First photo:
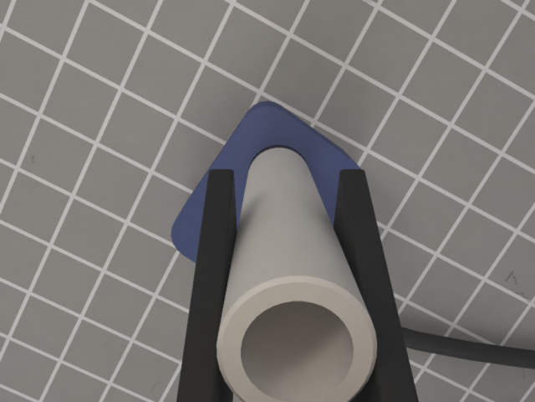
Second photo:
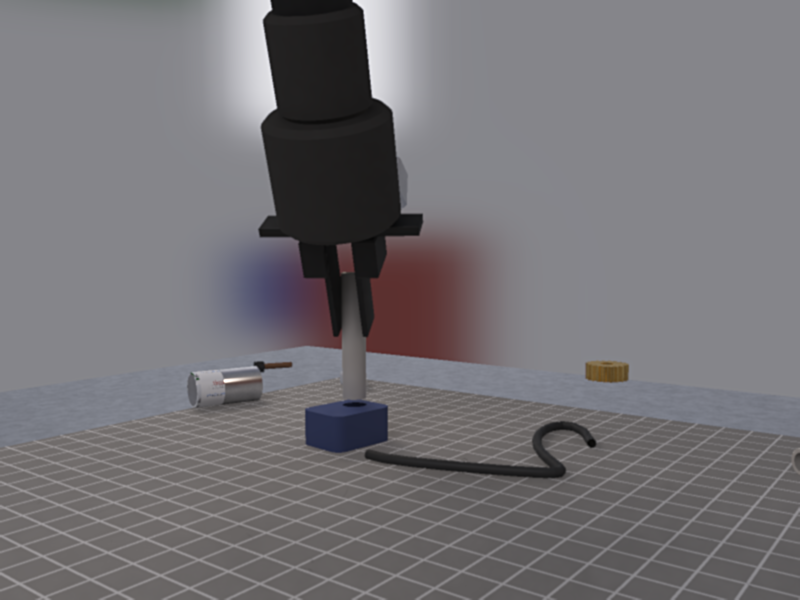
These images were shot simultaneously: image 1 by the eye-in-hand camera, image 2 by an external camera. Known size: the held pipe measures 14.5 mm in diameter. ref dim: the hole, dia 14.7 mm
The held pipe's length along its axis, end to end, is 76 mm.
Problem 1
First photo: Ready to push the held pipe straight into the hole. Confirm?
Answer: Yes. It's lined up and straight, so push it straight in.
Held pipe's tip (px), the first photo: x=278, y=178
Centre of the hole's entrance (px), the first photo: x=278, y=175
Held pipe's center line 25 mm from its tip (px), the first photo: x=281, y=206
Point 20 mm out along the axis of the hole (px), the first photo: x=280, y=194
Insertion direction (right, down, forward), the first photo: [0.00, -0.25, 0.97]
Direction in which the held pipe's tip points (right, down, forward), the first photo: [0.00, -0.25, 0.97]
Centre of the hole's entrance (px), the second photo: x=354, y=404
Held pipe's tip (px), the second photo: x=354, y=397
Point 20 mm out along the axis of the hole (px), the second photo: x=354, y=372
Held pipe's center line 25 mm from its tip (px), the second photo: x=354, y=356
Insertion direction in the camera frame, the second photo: [0.01, 1.00, 0.07]
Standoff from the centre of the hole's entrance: 4 mm
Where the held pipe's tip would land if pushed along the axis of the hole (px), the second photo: x=354, y=404
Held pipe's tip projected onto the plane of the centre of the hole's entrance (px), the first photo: x=278, y=174
